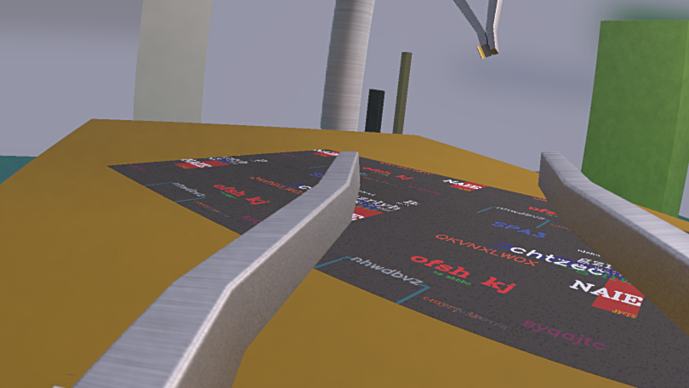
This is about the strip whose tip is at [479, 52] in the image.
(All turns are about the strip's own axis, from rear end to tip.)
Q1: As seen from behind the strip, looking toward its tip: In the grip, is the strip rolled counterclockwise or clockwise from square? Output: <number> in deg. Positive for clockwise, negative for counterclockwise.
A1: 6.3
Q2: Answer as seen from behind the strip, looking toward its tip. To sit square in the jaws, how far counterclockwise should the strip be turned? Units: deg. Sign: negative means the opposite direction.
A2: 6.3
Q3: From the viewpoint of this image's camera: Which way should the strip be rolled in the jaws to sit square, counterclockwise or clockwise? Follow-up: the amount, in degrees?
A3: clockwise, 6.3°
